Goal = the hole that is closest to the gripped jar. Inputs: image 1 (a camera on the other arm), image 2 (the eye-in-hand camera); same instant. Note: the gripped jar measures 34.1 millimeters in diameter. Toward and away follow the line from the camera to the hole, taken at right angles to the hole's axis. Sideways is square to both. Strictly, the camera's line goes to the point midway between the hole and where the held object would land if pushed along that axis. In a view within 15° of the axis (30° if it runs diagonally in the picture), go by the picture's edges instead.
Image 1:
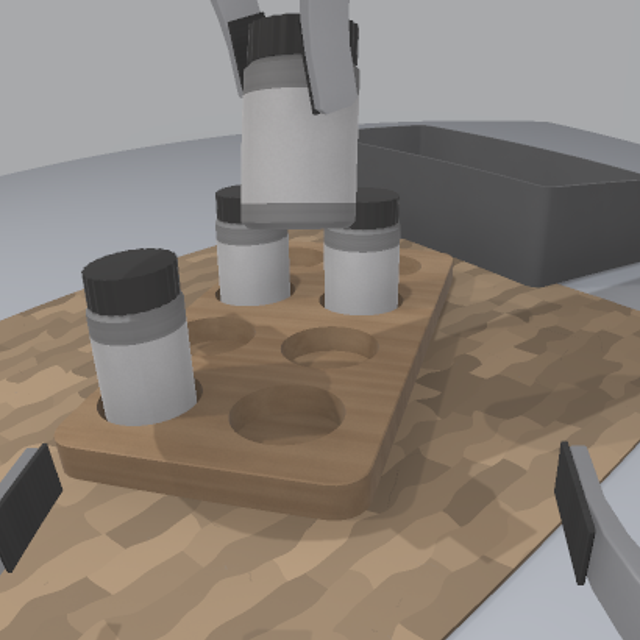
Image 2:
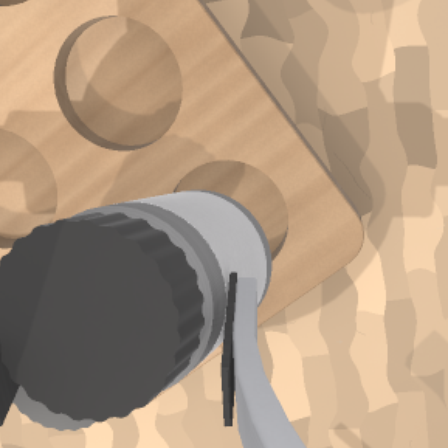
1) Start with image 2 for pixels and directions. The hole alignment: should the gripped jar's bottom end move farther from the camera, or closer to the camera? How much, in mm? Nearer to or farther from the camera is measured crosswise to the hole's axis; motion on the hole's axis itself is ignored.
Farther, 6.3 mm

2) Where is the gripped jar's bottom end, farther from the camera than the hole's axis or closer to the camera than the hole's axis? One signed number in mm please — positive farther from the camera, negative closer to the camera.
-6.3

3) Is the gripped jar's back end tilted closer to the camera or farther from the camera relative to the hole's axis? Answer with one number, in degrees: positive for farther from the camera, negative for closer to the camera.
-4

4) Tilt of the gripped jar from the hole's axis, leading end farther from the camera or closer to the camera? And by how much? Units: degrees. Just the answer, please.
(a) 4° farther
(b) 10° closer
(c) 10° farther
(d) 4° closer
a

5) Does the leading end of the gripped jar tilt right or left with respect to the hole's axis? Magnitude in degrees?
Right, 13°

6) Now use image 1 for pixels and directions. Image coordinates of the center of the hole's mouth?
(286, 412)

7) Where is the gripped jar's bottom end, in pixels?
(298, 227)

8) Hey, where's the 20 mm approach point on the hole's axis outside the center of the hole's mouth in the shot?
(283, 359)

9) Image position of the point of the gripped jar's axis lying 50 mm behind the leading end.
(302, 64)

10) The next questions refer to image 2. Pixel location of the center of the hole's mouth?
(227, 221)

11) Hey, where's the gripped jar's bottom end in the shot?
(203, 261)

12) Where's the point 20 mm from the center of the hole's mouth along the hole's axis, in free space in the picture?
(220, 238)

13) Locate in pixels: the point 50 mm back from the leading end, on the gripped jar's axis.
(114, 306)

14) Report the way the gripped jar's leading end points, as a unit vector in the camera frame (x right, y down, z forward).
[0.21, -0.21, 0.95]

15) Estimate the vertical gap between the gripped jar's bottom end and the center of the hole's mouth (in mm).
62.7 mm

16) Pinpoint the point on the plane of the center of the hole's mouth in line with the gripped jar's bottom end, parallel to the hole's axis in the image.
(230, 201)

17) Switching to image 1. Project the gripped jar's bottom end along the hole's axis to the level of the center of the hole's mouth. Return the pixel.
(304, 407)

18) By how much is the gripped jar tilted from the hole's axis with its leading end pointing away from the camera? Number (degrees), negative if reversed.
-13

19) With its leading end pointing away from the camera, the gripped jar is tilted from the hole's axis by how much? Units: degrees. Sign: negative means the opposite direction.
-13
